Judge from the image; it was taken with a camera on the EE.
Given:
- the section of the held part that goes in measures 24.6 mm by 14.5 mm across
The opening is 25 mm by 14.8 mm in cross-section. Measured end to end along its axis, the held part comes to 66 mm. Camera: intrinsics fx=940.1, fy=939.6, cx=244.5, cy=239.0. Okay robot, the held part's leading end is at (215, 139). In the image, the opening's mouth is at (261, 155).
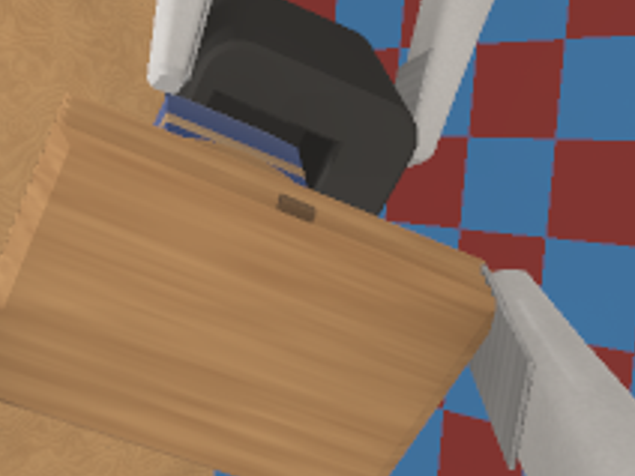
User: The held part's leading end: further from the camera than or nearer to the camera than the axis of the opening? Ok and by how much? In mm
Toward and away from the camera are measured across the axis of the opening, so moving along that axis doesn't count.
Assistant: nearer, 4.9 mm
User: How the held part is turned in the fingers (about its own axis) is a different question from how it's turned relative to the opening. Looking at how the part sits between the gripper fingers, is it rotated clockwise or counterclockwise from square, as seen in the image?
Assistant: Clockwise
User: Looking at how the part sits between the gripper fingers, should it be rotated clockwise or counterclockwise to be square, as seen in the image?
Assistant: Counterclockwise
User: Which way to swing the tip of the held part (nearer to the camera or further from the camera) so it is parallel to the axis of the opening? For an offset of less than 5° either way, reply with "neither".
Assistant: neither
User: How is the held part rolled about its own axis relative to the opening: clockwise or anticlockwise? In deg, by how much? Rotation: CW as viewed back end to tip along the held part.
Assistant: clockwise, 1°
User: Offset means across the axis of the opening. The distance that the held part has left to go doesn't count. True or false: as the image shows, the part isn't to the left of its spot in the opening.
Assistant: False
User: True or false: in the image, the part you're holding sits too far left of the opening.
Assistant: True
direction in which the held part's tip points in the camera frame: [-0.05, -0.48, 0.87]
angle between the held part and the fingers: 3°
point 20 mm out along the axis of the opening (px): (269, 201)
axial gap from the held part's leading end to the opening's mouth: 1.8 mm
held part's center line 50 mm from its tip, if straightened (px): (222, 276)
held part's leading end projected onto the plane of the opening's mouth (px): (214, 135)
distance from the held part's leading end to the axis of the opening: 9.6 mm
